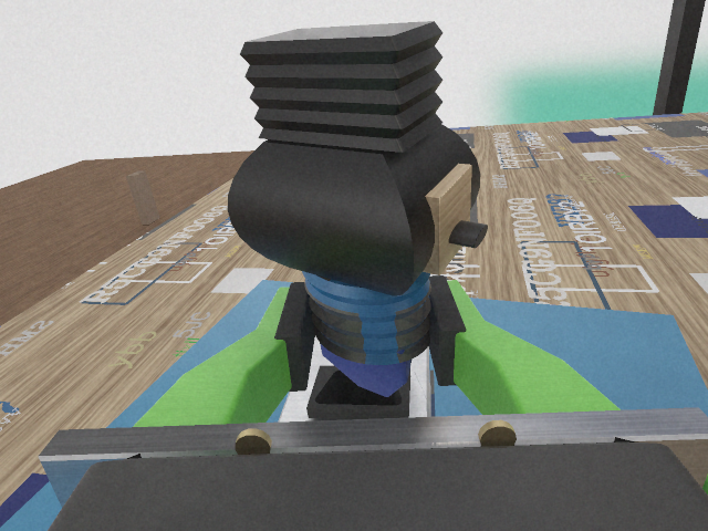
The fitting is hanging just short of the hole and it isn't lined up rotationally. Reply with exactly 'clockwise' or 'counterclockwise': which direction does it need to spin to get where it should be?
counterclockwise

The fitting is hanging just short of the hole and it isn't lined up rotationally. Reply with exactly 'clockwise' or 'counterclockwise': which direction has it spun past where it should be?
clockwise

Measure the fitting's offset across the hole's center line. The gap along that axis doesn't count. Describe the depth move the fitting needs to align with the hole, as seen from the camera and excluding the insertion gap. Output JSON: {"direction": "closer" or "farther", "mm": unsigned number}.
{"direction": "farther", "mm": 8}

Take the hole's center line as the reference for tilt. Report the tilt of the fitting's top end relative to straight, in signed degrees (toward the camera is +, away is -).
+6°

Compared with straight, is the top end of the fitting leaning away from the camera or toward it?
Toward

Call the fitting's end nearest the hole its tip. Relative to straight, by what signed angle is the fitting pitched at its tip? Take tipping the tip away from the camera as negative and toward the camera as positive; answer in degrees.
-6°

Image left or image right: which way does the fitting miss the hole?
Image right

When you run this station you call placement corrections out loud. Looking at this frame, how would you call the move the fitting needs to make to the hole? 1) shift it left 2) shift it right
1

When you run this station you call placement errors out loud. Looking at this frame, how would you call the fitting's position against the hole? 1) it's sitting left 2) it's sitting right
2
